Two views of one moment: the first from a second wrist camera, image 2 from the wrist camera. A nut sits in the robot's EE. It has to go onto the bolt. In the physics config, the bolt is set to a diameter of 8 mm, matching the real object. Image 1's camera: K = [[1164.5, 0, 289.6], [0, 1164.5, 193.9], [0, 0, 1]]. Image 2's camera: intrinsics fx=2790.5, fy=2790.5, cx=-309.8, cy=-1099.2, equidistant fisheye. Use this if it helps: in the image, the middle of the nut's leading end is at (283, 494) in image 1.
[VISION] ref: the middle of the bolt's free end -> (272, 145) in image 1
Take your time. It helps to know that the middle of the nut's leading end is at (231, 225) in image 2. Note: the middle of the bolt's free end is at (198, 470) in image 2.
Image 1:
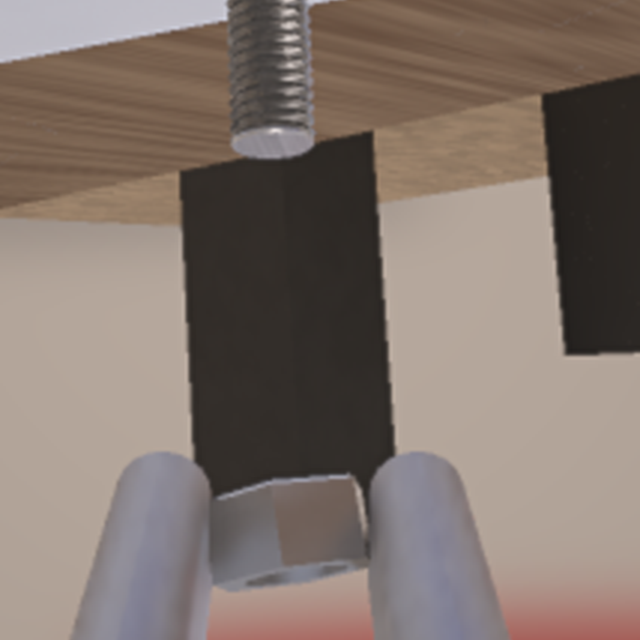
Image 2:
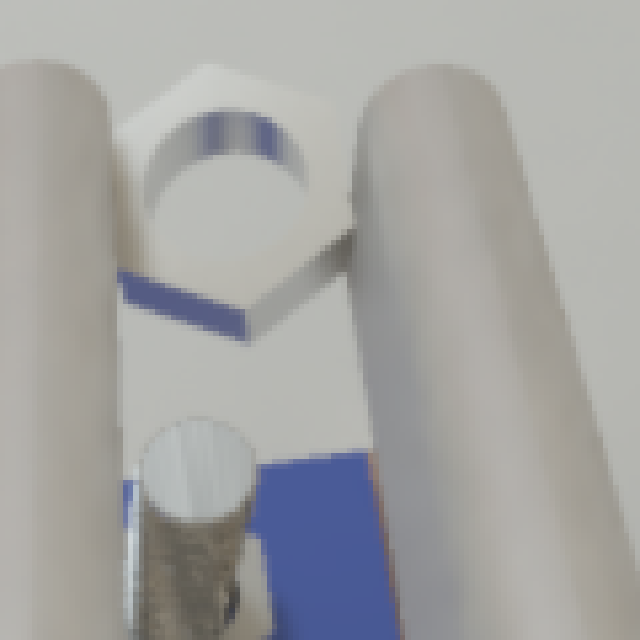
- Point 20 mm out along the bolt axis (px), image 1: (280, 362)
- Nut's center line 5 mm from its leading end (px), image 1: (292, 553)
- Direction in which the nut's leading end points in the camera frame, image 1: [-0.15, -0.90, 0.41]
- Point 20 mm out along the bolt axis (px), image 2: (217, 345)
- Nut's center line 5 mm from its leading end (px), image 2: (226, 195)
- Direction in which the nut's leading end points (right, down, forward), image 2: [0.22, 0.72, 0.66]
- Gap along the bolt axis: 31 mm
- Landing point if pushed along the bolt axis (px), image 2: (201, 435)
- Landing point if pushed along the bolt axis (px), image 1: (271, 154)

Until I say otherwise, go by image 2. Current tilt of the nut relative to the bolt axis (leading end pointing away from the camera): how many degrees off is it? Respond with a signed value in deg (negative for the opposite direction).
8

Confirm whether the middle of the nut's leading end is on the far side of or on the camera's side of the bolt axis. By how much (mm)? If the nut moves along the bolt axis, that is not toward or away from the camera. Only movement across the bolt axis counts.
Far side, 3 mm

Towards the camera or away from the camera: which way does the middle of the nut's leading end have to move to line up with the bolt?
Towards
